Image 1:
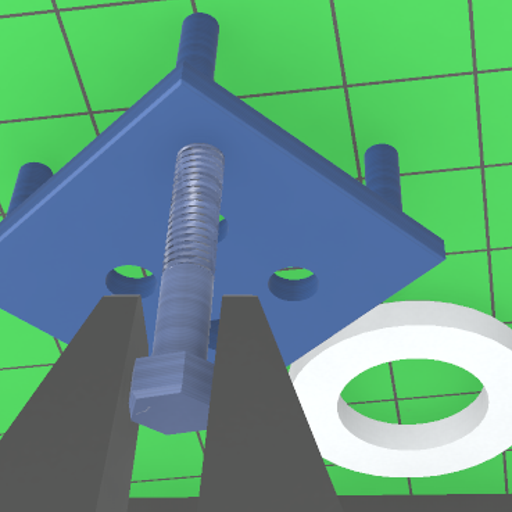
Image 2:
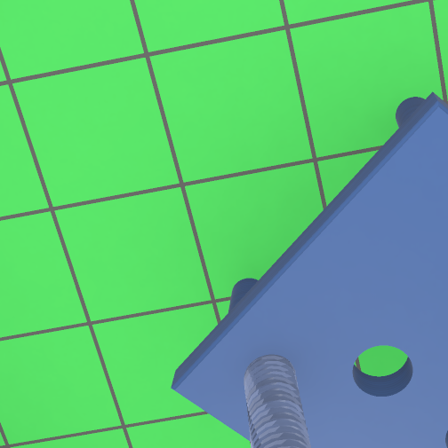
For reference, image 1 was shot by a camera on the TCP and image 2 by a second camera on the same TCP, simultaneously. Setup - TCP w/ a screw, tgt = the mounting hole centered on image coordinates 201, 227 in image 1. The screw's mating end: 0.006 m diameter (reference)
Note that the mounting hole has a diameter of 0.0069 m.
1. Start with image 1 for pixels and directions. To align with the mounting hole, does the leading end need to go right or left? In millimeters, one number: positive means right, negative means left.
1.1
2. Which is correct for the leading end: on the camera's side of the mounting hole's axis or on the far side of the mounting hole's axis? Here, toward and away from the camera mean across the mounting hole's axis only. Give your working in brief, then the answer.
Image 1: leading end at [200, 156], mounting hole at [201, 227]
Image 2: leading end at [269, 375], mounting hole at [382, 371]
Let g be the gap along the axis, d the offset away from image 1's camera, and s the offset to the right in image 1
s ≈ -1.1 mm
In image 1 it looks -8.4 mm out along the axis: 0.73 g + 0.68 d = -8.4
In image 2 it looks -12.8 mm across the axis (right is positive): 0.97 d + 0.24 s = -12.8
Solving: g = 0.5 mm, d = -12.9 mm
Answer: Camera's side
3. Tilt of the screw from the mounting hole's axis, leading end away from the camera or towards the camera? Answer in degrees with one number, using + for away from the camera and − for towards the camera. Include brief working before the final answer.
If it were straight, the screw would be seen about 44° from end-on
It's seen about 52° from end-on
Its tail end leans 52 - 44 = 8° away from the camera, so its leading end points towards the camera
Answer: -8
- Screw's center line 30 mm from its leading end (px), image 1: [176, 384]
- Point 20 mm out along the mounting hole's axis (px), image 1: [188, 356]
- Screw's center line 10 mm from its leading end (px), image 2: [278, 435]
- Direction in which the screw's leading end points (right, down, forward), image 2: [-0.15, -0.31, 0.94]
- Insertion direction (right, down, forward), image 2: [0.00, -0.31, 0.95]
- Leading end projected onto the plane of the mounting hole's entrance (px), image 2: [269, 372]
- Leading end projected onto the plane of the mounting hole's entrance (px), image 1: [201, 153]
